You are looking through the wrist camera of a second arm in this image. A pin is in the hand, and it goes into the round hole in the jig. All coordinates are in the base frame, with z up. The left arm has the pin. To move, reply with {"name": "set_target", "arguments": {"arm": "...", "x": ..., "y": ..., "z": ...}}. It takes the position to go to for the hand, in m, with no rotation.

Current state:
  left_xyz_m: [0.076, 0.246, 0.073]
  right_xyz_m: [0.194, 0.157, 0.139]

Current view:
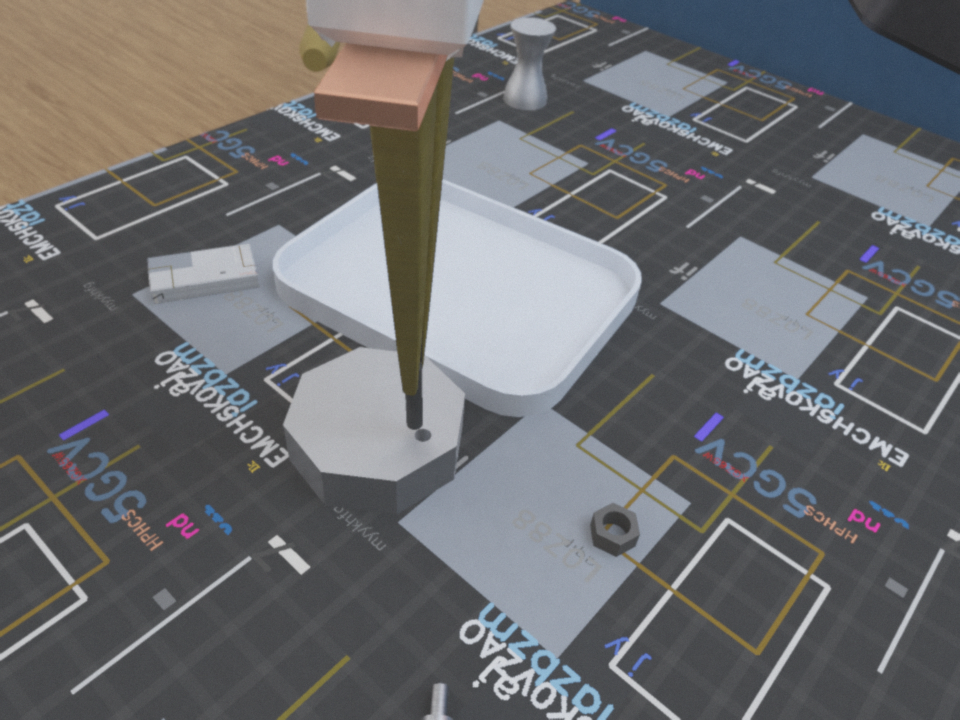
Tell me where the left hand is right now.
[0.076, 0.246, 0.073]

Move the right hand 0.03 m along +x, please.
{"name": "set_target", "arguments": {"arm": "right", "x": 0.224, "y": 0.157, "z": 0.139}}
